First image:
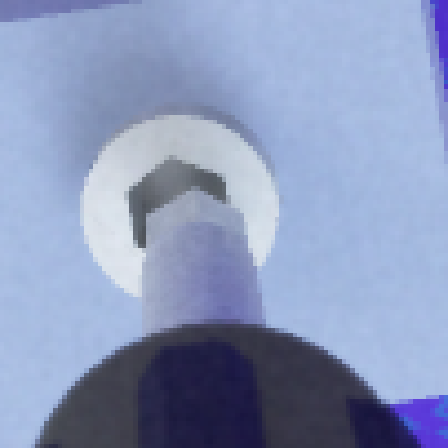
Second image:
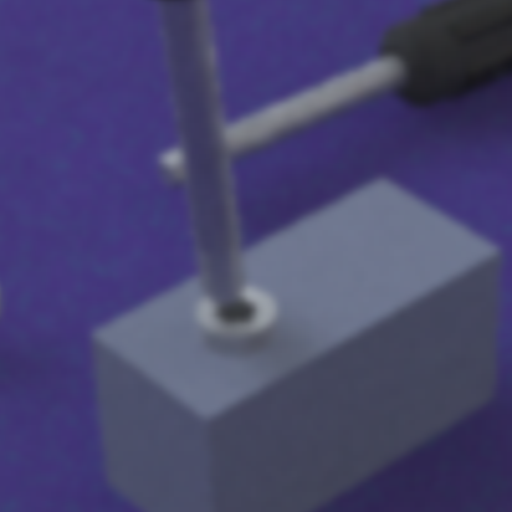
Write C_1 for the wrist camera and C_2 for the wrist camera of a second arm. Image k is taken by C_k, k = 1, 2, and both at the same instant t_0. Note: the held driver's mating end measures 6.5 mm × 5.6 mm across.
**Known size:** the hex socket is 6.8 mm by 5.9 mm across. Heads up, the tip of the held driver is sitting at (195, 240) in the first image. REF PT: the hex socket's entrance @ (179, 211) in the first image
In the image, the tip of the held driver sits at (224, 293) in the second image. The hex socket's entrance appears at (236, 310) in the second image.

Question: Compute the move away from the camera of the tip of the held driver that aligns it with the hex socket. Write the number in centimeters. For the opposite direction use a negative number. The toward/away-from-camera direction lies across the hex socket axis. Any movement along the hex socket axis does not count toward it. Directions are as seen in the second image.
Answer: -0.04
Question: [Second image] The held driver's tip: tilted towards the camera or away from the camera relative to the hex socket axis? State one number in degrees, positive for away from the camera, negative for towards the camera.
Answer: +2
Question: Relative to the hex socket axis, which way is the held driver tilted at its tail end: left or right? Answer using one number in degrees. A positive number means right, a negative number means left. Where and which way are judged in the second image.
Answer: -4
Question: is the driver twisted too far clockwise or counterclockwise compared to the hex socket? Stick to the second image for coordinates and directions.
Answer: clockwise
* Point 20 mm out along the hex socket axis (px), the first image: (155, 288)
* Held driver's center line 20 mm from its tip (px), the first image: (202, 319)
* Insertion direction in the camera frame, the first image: [0.00, -0.17, 0.99]
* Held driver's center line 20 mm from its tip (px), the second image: (208, 182)
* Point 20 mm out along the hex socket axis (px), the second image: (230, 196)
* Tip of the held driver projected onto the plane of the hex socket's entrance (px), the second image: (225, 309)
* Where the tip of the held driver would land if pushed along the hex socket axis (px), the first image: (198, 229)
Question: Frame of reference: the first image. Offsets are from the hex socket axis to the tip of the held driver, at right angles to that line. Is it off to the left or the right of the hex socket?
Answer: right
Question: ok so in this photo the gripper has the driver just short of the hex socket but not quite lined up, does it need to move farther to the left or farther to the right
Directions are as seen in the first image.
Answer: farther to the left
